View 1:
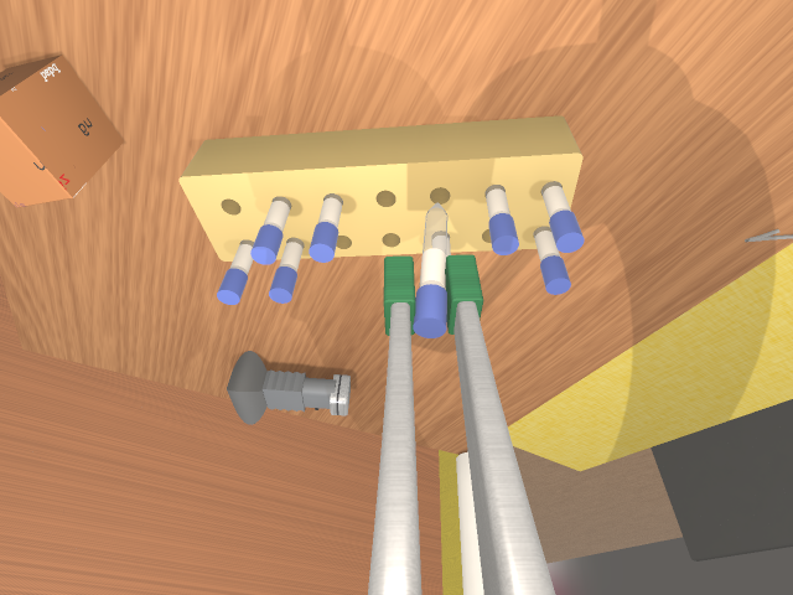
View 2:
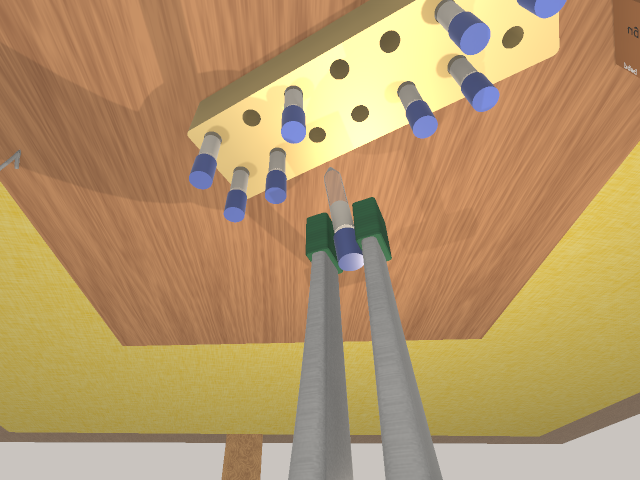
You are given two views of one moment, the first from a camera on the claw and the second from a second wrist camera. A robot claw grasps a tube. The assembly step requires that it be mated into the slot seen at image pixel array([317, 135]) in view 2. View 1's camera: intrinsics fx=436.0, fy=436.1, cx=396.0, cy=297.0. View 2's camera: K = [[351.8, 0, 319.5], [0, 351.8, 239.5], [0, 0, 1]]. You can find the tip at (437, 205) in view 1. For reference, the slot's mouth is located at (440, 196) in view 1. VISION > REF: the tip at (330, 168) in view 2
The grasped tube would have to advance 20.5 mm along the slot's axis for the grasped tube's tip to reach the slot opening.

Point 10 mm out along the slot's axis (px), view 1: (440, 209)
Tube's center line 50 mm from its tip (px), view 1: (432, 291)
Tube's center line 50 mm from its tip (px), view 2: (345, 234)
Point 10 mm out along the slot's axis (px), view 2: (318, 144)
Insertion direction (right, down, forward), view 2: [-0.05, -0.72, 0.69]
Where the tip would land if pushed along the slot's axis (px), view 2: (327, 147)
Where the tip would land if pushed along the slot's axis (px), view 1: (436, 177)
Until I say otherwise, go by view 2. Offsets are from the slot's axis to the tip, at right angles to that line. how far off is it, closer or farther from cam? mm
farther, 8.6 mm
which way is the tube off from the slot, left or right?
right
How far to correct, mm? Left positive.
5.1 mm
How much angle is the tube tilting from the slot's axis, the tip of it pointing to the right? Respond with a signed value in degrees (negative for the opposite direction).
-3.4
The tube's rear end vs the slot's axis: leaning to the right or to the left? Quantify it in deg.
Right, 3.4 deg
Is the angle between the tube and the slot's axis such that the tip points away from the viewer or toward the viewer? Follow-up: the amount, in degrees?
Away, 1.3 deg
